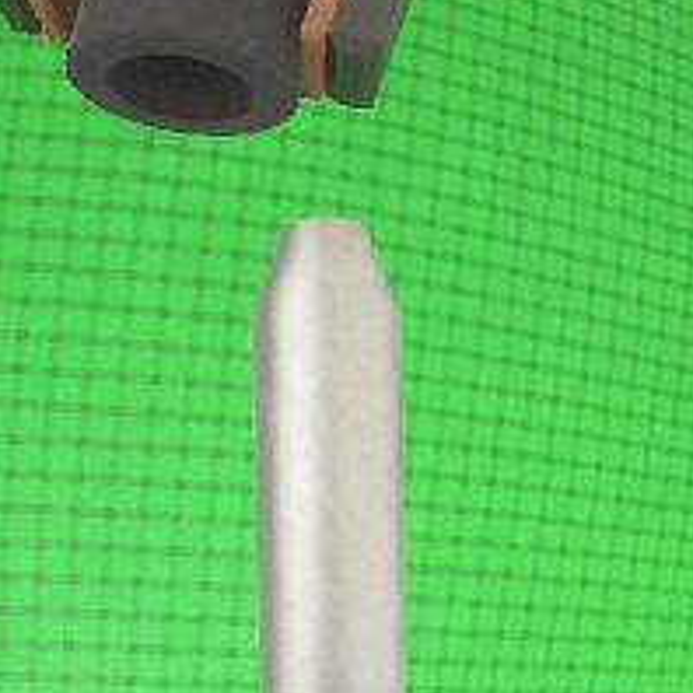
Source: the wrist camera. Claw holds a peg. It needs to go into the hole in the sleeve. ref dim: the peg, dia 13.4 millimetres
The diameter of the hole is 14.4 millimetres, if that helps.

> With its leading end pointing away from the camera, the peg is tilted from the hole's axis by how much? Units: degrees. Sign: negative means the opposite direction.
-2
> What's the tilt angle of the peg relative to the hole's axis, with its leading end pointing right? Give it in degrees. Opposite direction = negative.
-11
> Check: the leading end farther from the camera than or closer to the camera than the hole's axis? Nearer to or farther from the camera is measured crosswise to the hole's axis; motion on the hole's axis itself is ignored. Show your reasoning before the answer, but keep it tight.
Leading end at (323, 229), hole at (180, 89)
Gap along the axis ≈ 12.5 mm
Pushed straight in, it lands at (346, 110)
Its miss has a component of 9.5 px closer to the camera
Scale that way ≈ 4.47 px/mm
Offset = 9.5 / 4.47 = 2.1 mm
So: Closer
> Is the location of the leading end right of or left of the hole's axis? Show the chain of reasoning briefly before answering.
Leading end at (323, 229), hole at (180, 89)
Gap along the axis ≈ 12.5 mm
Pushed straight in, it lands at (346, 110)
Its miss has a component of 167.0 px right
Scale that way ≈ 10.77 px/mm
Offset = 167.0 / 10.77 = 15.5 mm
So: Right
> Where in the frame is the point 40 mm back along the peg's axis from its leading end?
(332, 670)
